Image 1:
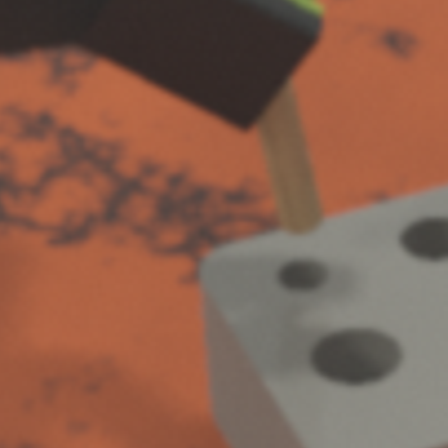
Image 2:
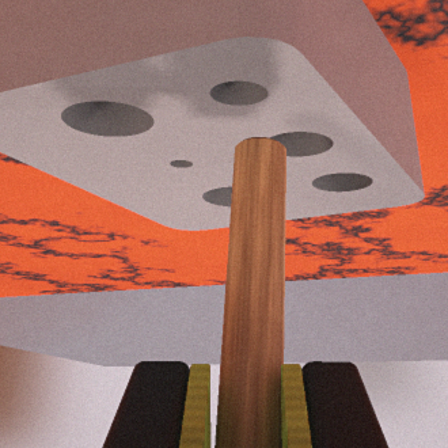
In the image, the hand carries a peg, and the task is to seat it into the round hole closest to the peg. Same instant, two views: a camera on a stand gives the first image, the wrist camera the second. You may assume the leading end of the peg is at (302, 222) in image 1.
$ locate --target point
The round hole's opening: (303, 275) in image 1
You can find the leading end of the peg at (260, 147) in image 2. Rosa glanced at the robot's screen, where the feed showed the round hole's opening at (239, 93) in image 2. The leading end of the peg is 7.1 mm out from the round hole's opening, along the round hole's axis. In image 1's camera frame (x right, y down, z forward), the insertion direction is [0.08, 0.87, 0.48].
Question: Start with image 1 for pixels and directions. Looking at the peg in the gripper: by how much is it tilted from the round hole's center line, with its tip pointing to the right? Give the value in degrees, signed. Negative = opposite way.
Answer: 7.4
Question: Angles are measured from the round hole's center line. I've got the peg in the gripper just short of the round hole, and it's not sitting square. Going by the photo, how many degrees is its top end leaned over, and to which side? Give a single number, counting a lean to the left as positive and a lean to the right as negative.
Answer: 7.4°
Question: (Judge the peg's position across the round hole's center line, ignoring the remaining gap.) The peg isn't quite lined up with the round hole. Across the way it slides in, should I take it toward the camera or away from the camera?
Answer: toward
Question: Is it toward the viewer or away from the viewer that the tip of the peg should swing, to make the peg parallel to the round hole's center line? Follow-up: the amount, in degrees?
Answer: Toward, 1.9°
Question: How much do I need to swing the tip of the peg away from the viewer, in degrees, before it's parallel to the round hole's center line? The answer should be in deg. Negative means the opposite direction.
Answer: -1.9
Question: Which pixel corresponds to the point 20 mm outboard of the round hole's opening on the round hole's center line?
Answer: (294, 157)
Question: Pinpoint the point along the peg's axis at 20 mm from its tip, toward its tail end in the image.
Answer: (275, 108)
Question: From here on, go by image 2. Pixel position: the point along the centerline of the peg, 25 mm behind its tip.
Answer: (251, 381)
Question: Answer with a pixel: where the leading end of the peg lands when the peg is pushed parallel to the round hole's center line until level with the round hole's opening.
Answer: (260, 94)
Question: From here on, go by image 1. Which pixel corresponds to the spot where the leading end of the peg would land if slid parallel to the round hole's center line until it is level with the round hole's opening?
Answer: (305, 263)
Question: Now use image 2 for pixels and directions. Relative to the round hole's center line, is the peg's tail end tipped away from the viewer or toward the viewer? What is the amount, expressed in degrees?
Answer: Toward, 7.2°
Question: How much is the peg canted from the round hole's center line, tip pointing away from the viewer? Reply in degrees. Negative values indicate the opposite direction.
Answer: 7.2
